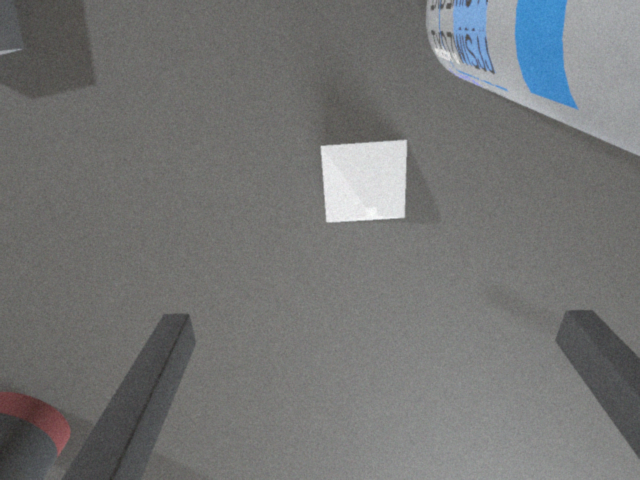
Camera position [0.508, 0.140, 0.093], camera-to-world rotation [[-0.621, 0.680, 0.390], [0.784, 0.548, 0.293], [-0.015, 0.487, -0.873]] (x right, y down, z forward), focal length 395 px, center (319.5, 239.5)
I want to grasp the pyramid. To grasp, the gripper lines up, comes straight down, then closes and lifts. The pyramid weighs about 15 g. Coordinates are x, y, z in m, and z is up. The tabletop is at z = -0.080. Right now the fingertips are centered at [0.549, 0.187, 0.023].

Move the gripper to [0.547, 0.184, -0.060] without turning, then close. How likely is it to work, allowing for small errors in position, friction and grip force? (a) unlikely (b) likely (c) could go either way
c
